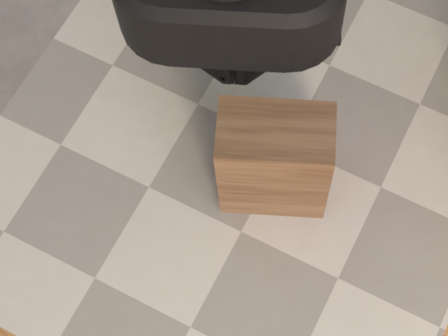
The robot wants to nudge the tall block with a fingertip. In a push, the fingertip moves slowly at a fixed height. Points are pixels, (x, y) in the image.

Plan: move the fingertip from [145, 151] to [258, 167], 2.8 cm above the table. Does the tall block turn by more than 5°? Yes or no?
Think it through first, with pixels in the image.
In the image, it goes mostly right.
The center of mass is at [274, 160]. Projected to the push's height, it's at [274, 169].
The push's line passes through the center of mass.
Pushing right, through the center of mass, slides it with almost no turn.
Answer: No
